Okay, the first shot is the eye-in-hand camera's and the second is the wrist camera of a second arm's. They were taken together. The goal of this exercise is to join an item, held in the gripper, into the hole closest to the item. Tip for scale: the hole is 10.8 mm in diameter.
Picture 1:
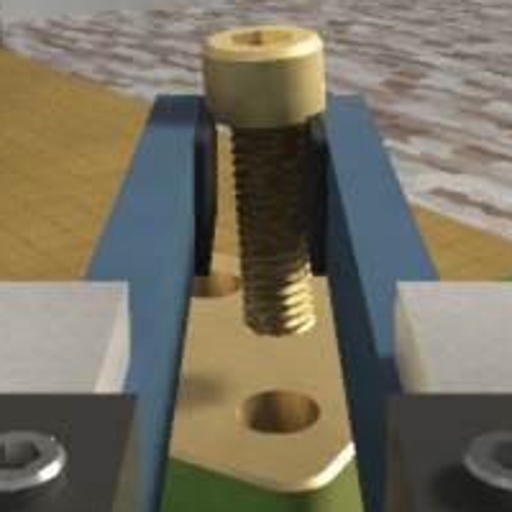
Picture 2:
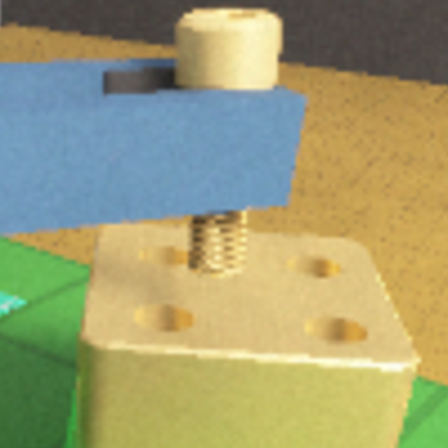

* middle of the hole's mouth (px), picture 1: [278, 411]
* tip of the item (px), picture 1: [279, 322]
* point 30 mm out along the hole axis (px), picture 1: [275, 190]
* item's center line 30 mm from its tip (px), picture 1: [265, 112]
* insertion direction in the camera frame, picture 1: [0.02, 0.98, 0.21]
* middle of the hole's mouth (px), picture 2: [164, 317]
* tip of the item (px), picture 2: [215, 267]
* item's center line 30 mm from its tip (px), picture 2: [225, 84]
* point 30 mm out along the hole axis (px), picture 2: [181, 141]
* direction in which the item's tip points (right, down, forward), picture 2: [0.01, 0.86, 0.51]
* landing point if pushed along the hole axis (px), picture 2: [210, 310]
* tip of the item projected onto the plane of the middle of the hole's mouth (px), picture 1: [280, 376]
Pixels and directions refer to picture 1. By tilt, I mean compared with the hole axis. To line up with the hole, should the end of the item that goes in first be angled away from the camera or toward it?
toward
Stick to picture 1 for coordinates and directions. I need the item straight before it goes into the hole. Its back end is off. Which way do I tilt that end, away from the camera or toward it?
Away from the camera.
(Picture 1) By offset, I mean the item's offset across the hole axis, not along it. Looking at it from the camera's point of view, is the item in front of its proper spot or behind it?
behind
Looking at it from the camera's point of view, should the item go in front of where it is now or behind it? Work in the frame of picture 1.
front
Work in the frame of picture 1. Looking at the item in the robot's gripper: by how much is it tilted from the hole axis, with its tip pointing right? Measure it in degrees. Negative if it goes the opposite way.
3
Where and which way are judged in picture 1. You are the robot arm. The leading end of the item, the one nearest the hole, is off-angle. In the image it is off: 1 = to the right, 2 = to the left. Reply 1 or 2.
1
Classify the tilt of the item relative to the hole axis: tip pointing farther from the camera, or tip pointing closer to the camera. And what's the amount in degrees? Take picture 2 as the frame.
closer, 1 deg
